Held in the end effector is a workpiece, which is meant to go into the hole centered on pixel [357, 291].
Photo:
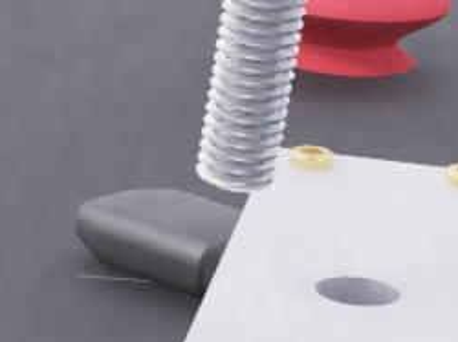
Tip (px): [235, 177]
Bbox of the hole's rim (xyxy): [314, 276, 400, 306]
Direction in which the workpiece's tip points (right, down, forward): [-0.16, 0.85, 0.50]
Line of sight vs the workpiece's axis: 69 deg
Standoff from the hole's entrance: 12 mm
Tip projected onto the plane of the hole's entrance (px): [225, 295]
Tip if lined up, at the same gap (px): [370, 175]
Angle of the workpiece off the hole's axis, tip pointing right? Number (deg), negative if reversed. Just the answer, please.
-5
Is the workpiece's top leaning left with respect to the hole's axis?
No
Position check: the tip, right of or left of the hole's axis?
Left
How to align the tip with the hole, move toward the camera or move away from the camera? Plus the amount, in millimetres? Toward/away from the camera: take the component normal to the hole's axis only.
5 mm away
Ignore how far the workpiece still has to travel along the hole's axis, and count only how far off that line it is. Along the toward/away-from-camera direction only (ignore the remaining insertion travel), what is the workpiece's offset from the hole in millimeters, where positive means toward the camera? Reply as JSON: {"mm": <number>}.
{"mm": 5}
